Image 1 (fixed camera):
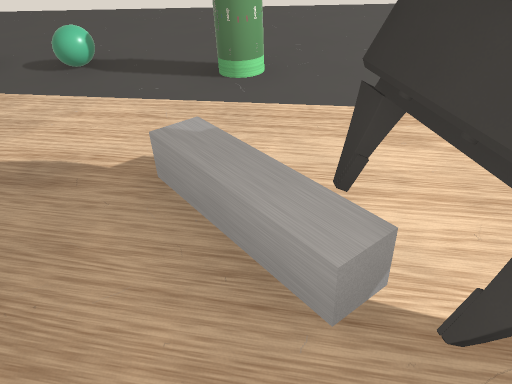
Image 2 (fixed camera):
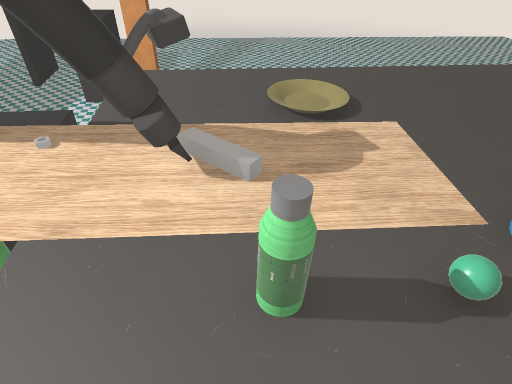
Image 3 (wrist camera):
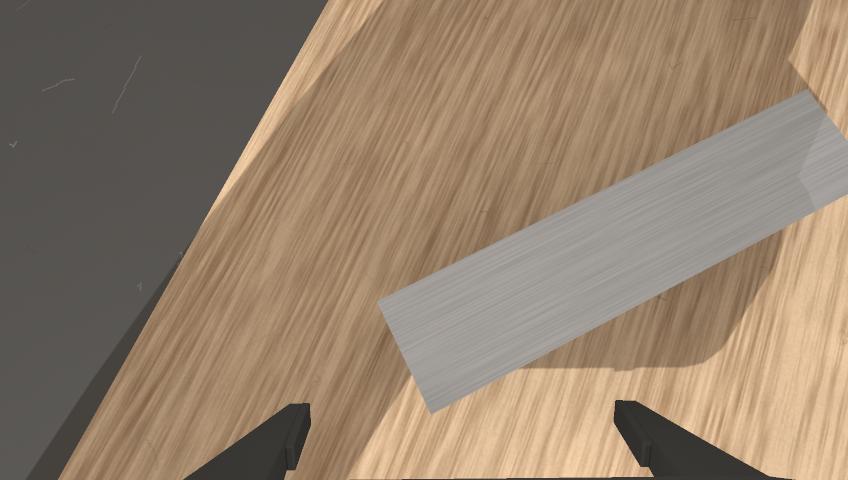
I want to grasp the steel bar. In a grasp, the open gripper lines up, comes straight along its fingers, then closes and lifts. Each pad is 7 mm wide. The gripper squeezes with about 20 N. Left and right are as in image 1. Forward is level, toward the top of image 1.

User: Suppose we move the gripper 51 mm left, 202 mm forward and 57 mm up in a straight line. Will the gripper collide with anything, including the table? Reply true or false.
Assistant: true
